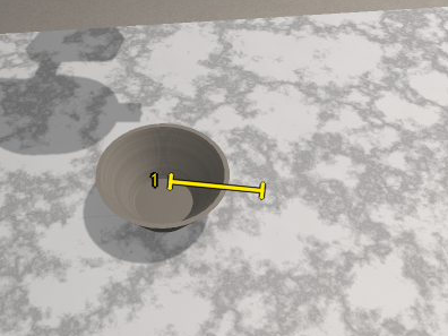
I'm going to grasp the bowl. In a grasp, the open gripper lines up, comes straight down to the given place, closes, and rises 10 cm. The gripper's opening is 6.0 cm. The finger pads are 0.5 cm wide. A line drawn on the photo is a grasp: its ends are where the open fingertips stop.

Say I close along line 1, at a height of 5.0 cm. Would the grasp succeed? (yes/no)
no
